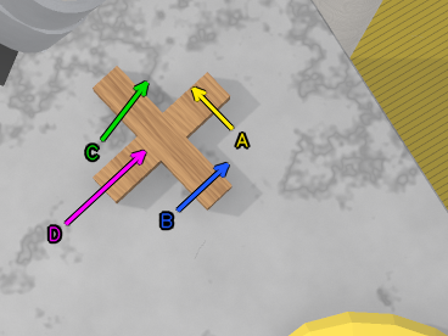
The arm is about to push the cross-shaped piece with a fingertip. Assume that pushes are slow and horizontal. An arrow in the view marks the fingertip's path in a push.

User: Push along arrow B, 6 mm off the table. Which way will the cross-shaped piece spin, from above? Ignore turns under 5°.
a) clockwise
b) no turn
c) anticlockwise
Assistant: c
